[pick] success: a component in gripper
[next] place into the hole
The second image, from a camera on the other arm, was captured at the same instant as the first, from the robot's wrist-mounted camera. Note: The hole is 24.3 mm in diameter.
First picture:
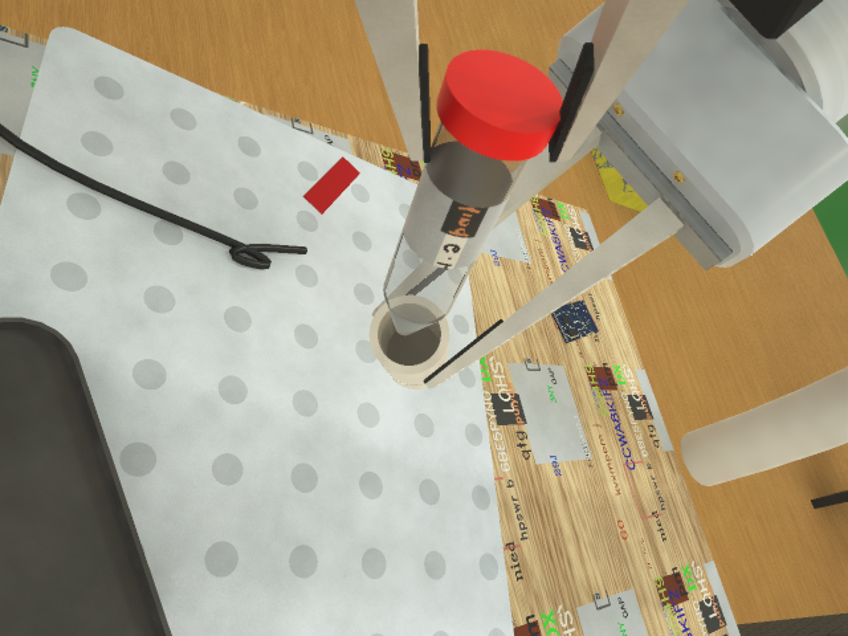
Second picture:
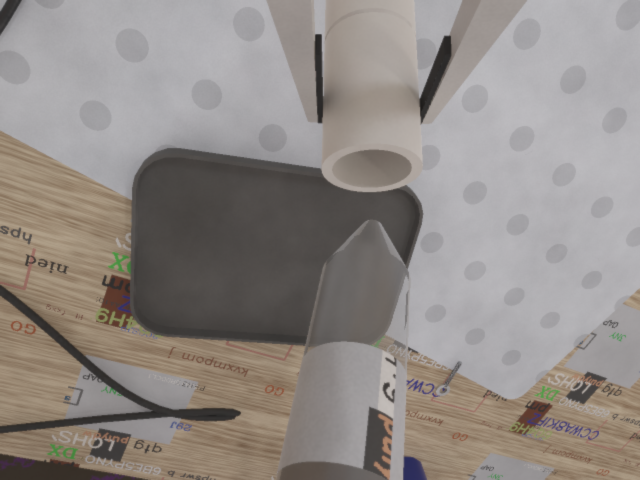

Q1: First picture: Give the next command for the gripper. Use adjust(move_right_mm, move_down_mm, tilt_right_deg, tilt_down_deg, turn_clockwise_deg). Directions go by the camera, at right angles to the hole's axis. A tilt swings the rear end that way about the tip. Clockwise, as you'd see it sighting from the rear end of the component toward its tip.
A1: adjust(1.2, -1.0, -16, 23, 0)
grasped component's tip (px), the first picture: [403, 328]
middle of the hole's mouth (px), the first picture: [409, 334]
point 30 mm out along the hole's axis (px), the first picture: [405, 319]
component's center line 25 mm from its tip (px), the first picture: [421, 287]
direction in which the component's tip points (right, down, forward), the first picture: [-0.26, 0.53, 0.81]
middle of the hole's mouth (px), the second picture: [371, 170]
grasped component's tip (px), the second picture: [372, 227]
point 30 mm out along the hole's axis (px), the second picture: [373, 263]
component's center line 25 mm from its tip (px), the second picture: [364, 289]
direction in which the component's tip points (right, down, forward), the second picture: [0.16, -0.68, 0.71]
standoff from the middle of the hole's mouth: 18 mm
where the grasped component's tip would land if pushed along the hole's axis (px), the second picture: [371, 172]
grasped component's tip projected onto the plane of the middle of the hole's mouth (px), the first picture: [406, 336]

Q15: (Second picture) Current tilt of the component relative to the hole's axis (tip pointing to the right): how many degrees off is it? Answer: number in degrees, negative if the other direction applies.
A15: 5.4

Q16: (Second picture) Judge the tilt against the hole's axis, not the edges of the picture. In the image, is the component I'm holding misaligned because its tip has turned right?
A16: Yes

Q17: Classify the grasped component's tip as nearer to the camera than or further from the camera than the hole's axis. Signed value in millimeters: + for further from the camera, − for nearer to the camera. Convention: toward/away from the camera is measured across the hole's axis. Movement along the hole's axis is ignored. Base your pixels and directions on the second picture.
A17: 2
